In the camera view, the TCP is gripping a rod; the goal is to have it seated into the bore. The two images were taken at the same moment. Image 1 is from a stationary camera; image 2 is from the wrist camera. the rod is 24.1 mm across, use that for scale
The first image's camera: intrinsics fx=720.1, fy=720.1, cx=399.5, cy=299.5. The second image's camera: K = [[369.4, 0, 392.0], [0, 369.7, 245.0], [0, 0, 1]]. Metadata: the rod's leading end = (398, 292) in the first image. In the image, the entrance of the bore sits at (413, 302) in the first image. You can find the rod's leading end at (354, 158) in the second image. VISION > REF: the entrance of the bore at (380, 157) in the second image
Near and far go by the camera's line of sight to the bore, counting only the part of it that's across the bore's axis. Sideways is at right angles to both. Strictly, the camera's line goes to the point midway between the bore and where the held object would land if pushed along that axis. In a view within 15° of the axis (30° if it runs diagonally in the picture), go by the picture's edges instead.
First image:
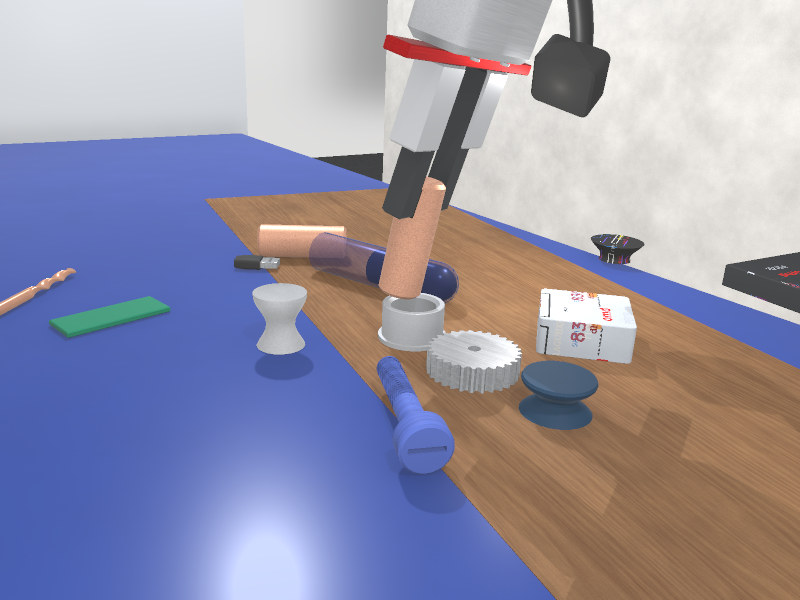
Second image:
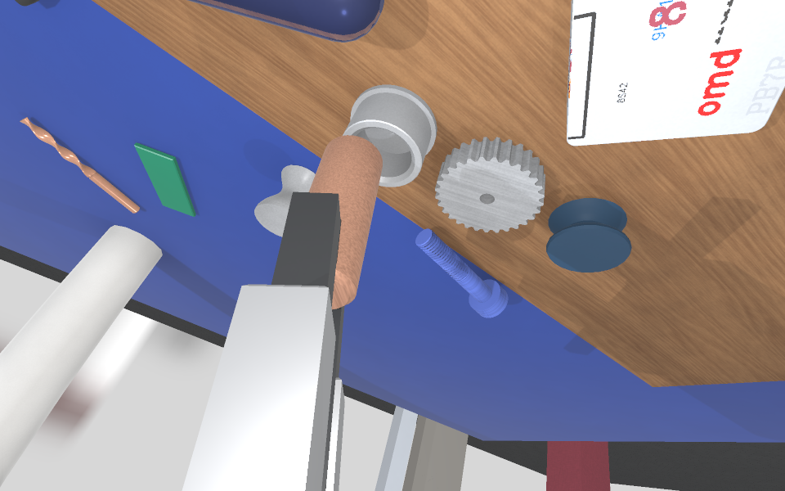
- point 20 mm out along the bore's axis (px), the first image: (415, 268)
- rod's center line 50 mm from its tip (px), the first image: (418, 207)
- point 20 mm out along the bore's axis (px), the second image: (365, 191)
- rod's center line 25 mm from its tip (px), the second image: (342, 199)
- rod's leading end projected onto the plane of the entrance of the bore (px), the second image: (357, 151)
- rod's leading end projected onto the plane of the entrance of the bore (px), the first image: (398, 298)
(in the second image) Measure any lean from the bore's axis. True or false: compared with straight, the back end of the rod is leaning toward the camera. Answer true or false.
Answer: true
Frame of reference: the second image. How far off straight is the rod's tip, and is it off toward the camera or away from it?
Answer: 8°, away from the camera
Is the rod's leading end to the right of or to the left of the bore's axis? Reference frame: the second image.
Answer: left
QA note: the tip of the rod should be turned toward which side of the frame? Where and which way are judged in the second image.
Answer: Right
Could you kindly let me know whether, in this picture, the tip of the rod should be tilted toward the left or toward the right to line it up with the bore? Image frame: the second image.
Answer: The tip should be tilted toward the right.
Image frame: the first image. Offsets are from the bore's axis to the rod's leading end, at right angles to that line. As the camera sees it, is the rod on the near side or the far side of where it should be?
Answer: the far side
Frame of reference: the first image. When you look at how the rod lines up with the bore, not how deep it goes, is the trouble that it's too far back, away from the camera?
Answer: Yes
